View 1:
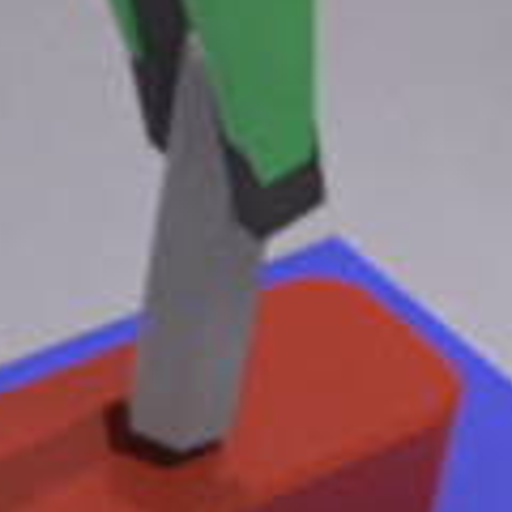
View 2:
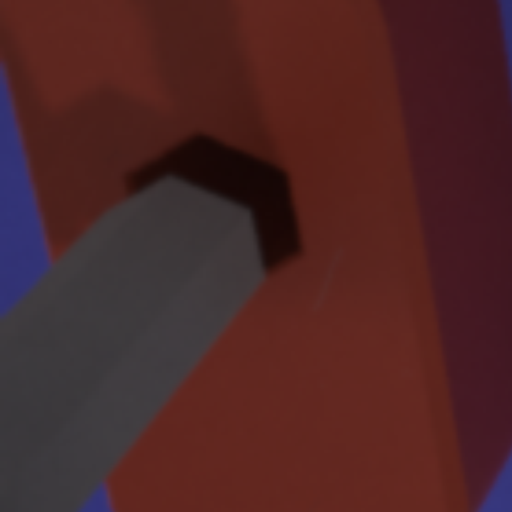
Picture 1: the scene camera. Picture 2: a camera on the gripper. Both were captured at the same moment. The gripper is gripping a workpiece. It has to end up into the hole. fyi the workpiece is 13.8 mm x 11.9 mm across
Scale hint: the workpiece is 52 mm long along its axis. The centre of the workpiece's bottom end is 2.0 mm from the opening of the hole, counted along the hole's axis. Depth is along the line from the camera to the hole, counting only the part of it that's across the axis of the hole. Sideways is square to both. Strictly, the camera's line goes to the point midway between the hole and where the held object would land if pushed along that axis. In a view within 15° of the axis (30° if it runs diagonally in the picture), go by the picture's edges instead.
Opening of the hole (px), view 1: (160,426)
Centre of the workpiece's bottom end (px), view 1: (176,416)
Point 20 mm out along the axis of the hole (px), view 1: (174,300)
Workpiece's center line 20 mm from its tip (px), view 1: (200,286)
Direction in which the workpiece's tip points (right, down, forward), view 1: [-0.09, 0.76, 0.64]
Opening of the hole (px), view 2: (214,215)
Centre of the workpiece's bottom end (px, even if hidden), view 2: (190,241)
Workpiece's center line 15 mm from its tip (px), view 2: (84,359)
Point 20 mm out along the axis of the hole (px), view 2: (69,357)
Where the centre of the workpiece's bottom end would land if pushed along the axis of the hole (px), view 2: (202,228)
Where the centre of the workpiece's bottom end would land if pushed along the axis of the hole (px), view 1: (175,428)
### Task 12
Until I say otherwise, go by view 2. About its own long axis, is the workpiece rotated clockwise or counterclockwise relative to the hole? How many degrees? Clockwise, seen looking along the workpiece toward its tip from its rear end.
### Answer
1° clockwise
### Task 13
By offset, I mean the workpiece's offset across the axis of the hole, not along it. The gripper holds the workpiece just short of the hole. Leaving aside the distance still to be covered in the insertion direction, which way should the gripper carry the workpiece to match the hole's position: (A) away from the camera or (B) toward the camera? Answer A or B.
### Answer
B
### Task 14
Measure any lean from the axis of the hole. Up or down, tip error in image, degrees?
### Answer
Up 3°
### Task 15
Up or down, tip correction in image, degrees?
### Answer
Down 3°
